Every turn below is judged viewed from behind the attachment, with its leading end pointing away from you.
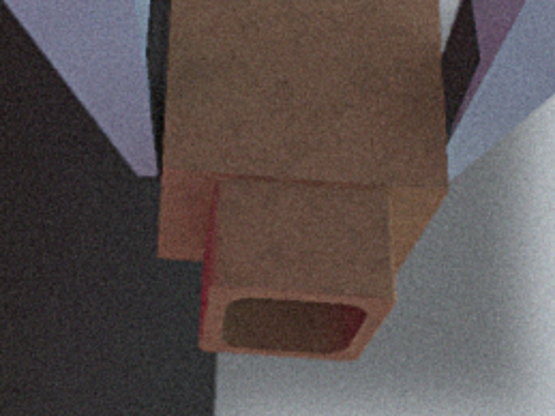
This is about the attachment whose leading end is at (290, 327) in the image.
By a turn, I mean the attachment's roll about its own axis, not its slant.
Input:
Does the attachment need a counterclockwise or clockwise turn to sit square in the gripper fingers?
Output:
clockwise
